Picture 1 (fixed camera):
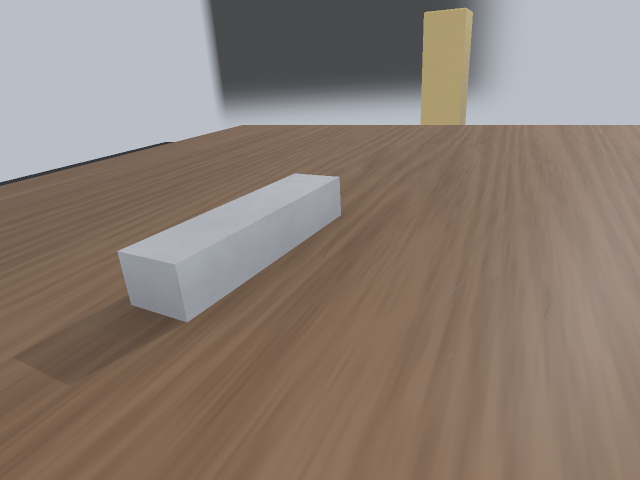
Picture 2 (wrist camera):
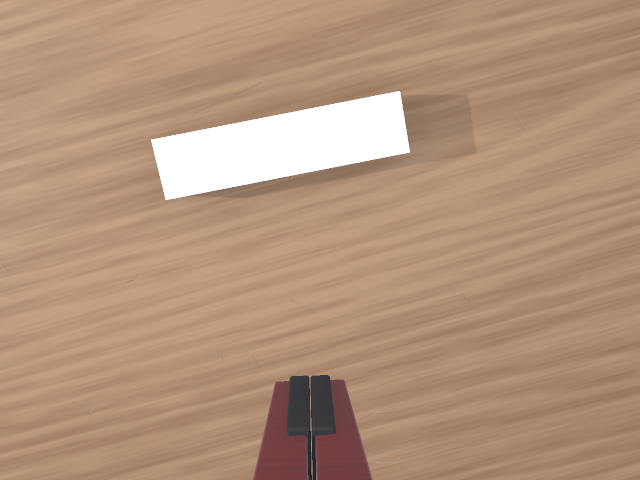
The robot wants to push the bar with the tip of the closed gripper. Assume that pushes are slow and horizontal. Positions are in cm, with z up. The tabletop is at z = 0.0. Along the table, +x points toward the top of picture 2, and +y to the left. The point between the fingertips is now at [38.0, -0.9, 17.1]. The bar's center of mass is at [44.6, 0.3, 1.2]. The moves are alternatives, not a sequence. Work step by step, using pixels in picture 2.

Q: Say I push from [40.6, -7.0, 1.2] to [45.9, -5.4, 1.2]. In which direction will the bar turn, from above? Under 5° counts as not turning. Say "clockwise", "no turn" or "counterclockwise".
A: Center of mass: [282, 146]
Path: [421, 222] to [394, 119]
Looking along the push, its line passes 5.9 cm right of the center of mass.
Pushing on the right turns it counterclockwise.
Answer: counterclockwise

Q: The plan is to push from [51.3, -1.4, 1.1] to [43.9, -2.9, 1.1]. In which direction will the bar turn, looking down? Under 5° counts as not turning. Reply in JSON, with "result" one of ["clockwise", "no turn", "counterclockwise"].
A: Center of mass: [282, 146]
Path: [316, 8] to [344, 159]
Looking along the push, its line passes 3.0 cm left of the center of mass.
Pushing on the left turns it clockwise.
Answer: {"result": "clockwise"}

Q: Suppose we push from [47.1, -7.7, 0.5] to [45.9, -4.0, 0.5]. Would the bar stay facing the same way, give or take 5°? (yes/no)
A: Center of mass: [282, 146]
Path: [437, 97] to [366, 120]
The line of the push goes through the center of mass.
That leaves almost no lever to turn it.
Answer: yes
